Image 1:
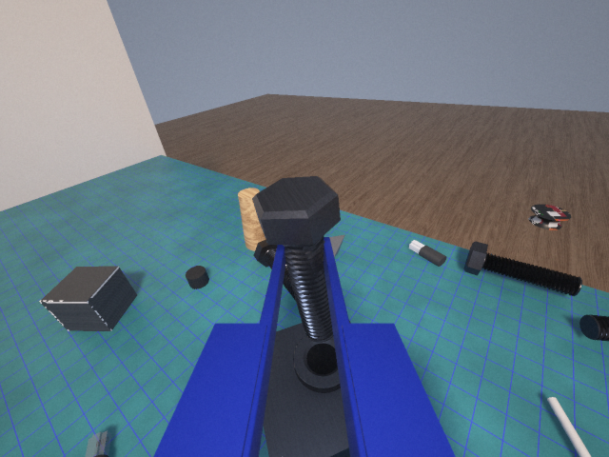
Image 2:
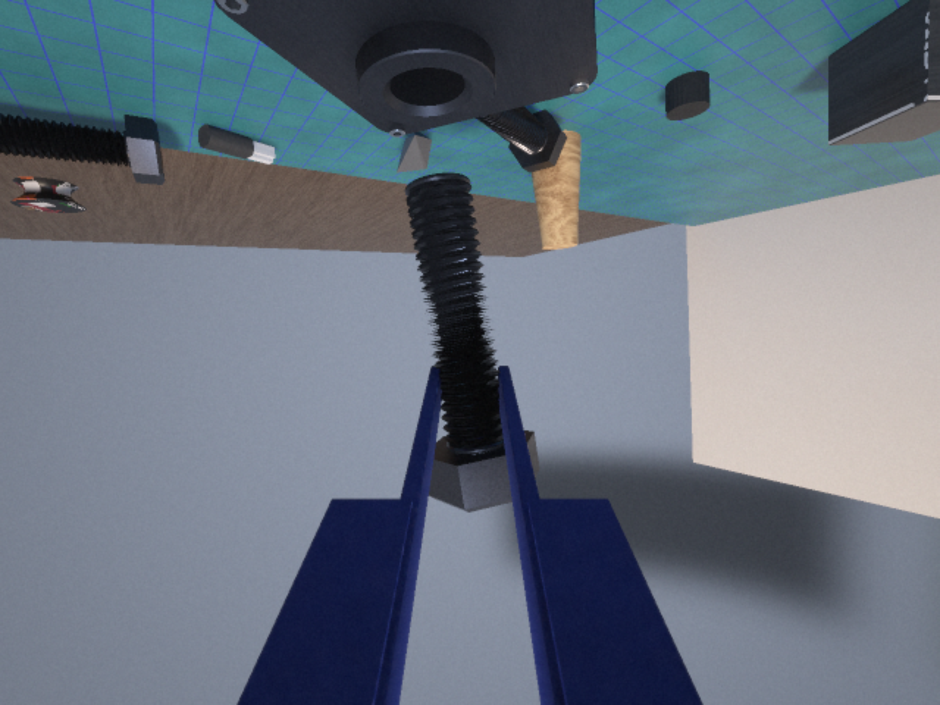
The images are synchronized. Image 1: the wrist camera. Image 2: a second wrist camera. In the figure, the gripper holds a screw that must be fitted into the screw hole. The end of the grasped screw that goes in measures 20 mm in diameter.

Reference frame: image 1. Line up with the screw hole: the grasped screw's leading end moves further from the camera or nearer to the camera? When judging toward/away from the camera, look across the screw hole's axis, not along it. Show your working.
Image 1: leading end at (320, 327), screw hole at (322, 356)
Image 2: leading end at (437, 184), screw hole at (428, 94)
Let g be the gap along the axis, d the offset away from image 1's camera, and s the offset to the right in image 1
s ≈ -0.2 mm
In image 1 it looks 15.3 mm out along the axis: 0.48 g + 0.87 d = 15.3
In image 2 it looks 22.1 mm out along the axis: 0.89 g + 0.45 d + 0.03 s = 22.1
Solving: g = 22.1 mm, d = 5.4 mm
=> Nearer
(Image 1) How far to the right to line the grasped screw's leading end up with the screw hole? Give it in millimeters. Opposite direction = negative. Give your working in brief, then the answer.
Leading end at (320, 327), screw hole at (322, 356)
Gap along the axis ≈ 22.2 mm
Pushed straight in, it lands at (321, 348)
Its miss has a component of 0.3 px to the left
Scale that way ≈ 1.58 px/mm
Offset = 0.3 / 1.58 = 0.2 mm
=> 0.2
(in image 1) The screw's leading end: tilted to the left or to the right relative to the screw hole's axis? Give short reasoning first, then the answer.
Leading end at (320, 327)
50 mm back along its center line: (307, 267)
If it were straight, that would be at (316, 266)
The difference has a component of 8.4 px to the left
At about 2.06 px/mm, that's 8.4 / 2.06 = 4.1 mm
Its back end leans asin(4.1 / 50) = 5° that way, so its leading end points to the right
=> Right
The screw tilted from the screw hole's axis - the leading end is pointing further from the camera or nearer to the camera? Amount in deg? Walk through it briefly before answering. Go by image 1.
Leading end at (320, 327)
50 mm back along its center line: (307, 267)
If it were straight, that would be at (316, 266)
The difference has a component of 0.3 px nearer to the camera
At about 1.43 px/mm, that's 0.3 / 1.43 = 0.2 mm
Its back end leans asin(0.2 / 50) = 0° that way
=> 0°
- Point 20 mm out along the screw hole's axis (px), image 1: (321, 337)
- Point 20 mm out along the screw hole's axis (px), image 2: (434, 170)
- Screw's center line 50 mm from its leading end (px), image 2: (464, 354)
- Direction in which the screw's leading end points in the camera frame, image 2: [-0.16, -0.98, -0.08]
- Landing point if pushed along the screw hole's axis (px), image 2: (430, 104)
